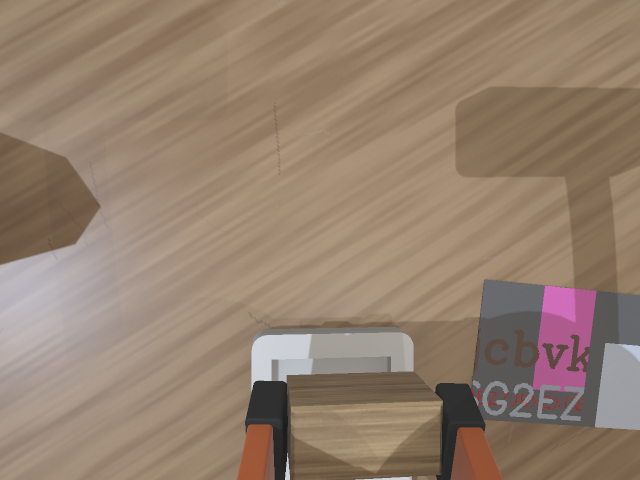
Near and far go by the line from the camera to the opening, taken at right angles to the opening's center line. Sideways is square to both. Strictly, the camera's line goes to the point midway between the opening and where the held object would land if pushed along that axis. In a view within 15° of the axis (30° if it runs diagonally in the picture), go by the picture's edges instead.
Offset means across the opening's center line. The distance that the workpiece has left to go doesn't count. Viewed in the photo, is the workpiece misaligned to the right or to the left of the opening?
Right

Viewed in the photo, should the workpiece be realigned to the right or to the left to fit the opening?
Left

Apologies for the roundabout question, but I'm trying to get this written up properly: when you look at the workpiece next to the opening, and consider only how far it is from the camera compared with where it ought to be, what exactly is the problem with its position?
It's too close to the camera

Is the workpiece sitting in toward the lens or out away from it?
in

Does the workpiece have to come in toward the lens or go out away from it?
out
